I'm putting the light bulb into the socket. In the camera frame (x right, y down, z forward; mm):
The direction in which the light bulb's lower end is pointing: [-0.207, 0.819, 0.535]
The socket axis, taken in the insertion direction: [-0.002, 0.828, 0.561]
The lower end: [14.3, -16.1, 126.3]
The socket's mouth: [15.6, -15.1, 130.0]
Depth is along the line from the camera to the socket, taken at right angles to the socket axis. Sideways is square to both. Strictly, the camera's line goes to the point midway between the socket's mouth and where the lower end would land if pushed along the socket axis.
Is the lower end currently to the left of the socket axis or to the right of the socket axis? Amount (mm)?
left, 0.9 mm
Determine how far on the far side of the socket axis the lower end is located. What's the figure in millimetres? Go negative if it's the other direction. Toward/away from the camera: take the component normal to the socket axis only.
-2.7
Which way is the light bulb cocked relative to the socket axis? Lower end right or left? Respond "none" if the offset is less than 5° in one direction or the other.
left
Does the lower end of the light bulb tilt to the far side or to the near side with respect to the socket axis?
near side
